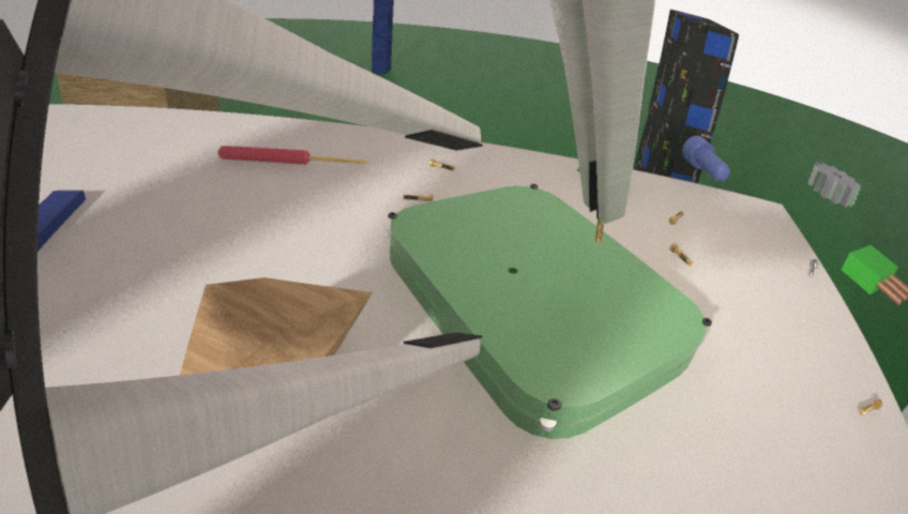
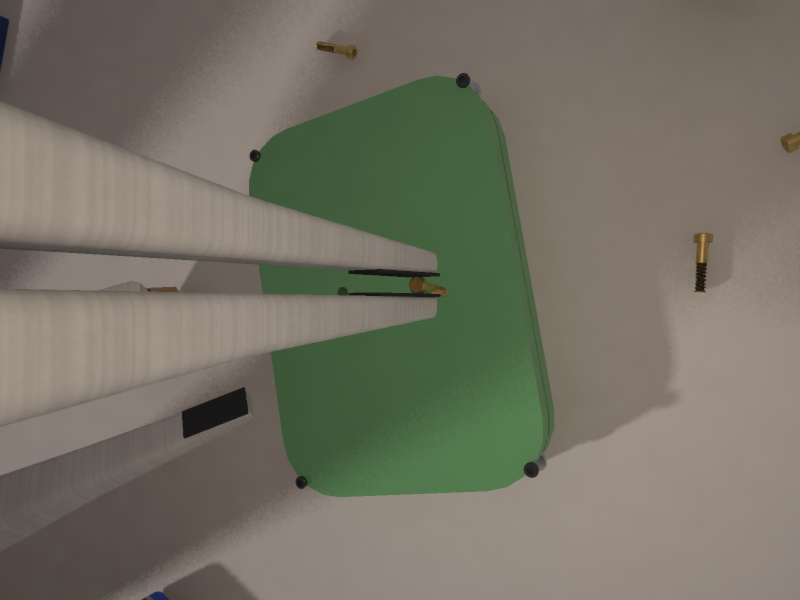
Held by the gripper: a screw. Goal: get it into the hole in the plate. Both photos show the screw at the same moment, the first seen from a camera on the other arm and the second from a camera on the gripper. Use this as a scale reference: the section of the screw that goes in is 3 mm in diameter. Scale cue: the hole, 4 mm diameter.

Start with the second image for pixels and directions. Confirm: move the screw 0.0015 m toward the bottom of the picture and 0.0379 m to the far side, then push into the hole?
Not yet. Swing the screw's tail end 6° toward the bottom of the picture and 4° to the near side, pivoting on its tip. Then make that move, and slide it straight in.
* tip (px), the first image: (598, 240)
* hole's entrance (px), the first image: (512, 270)
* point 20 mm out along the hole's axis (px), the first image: (520, 226)
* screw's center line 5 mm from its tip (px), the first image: (599, 230)
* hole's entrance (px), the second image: (342, 293)
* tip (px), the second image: (442, 292)
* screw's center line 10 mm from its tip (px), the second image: (426, 287)
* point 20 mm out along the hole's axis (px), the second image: (307, 291)
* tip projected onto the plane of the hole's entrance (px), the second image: (452, 292)
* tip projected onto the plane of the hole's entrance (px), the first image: (593, 257)
